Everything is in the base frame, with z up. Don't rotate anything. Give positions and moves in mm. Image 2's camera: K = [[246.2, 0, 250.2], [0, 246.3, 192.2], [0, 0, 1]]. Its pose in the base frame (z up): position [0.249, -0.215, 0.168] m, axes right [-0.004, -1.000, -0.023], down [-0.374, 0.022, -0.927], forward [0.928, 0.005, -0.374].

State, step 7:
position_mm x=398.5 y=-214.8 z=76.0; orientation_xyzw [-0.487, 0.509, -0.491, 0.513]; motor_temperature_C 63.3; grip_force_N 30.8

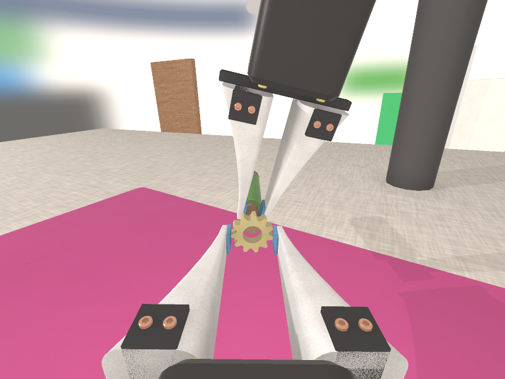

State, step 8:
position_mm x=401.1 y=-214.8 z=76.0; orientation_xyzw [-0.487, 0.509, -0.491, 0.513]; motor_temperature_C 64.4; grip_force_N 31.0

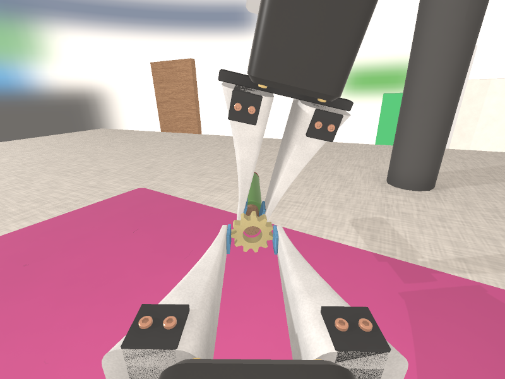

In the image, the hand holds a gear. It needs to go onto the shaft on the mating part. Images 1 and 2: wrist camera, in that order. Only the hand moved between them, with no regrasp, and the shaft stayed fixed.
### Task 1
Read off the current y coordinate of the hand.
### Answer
-214.8 mm

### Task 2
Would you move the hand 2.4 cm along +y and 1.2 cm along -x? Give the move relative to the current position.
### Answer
x=-12.0 y=24.0 z=0.0
